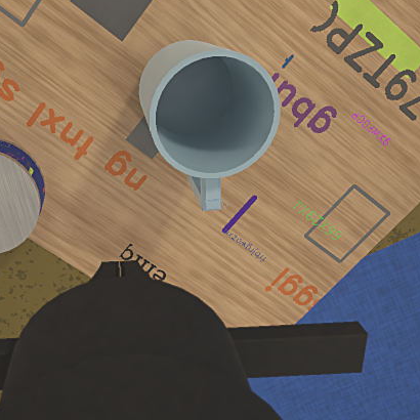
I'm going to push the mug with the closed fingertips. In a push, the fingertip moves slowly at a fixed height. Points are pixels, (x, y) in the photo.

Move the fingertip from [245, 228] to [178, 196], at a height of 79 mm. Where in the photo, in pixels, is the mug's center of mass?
[197, 109]

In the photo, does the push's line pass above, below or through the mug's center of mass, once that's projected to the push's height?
Below it

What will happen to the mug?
It slides, and turns clockwise by about 20° (seen from above).
